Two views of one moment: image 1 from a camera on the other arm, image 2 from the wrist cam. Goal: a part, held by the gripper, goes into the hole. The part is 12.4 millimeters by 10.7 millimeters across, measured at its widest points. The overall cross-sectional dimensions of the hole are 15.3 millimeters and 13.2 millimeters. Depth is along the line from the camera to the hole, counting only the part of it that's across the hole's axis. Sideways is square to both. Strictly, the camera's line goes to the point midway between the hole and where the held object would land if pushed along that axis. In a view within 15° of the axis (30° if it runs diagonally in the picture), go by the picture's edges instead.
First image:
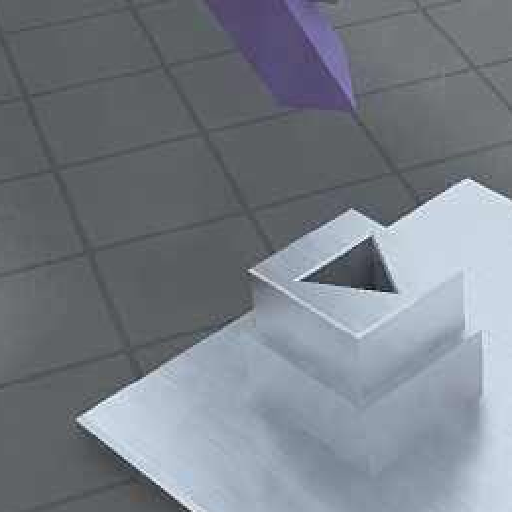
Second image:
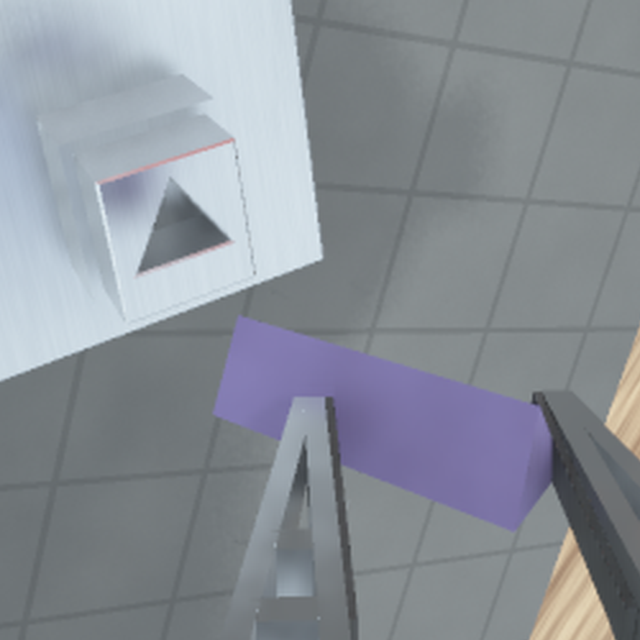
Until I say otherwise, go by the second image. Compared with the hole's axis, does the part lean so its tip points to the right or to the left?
left

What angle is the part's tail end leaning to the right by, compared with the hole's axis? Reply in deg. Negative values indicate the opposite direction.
26

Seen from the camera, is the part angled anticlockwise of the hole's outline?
No

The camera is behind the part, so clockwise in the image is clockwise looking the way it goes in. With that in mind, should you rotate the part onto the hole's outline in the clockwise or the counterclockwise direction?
Rotate it in the counterclockwise direction.

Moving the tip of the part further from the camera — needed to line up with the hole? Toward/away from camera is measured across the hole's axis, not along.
no

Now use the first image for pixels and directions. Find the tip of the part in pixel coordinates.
[326, 87]

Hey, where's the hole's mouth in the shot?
[354, 268]

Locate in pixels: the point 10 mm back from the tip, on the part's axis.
[296, 42]

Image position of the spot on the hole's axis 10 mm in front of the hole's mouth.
[348, 212]

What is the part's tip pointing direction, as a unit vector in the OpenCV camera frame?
[0.30, 0.35, 0.89]

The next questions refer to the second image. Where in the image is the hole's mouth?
[181, 233]

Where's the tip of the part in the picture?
[242, 366]

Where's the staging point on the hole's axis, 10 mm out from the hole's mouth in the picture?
[206, 262]

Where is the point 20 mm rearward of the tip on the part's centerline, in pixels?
[377, 413]

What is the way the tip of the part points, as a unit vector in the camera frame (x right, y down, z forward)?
[-0.78, -0.11, 0.61]

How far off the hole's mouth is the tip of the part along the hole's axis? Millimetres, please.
26.9 mm

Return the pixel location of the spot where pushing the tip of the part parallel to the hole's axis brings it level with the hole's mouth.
[168, 271]

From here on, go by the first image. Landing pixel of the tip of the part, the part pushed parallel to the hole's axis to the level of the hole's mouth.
[343, 244]

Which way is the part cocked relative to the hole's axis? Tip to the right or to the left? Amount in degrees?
right, 19°

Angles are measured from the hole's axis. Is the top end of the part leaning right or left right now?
Left
